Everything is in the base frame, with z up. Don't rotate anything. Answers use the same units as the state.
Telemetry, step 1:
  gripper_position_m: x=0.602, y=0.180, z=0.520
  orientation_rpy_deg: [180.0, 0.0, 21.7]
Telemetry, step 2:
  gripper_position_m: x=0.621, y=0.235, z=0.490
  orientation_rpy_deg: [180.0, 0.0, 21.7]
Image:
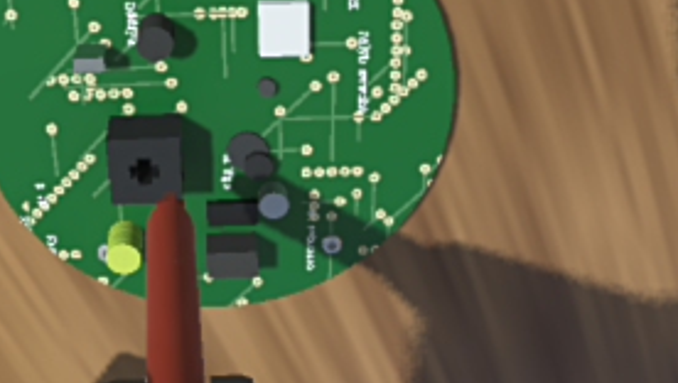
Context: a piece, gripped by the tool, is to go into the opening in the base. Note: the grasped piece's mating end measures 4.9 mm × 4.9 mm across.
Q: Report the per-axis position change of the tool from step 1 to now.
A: x=0.019, y=0.055, z=-0.030
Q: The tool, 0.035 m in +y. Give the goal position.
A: x=0.621, y=0.270, z=0.490
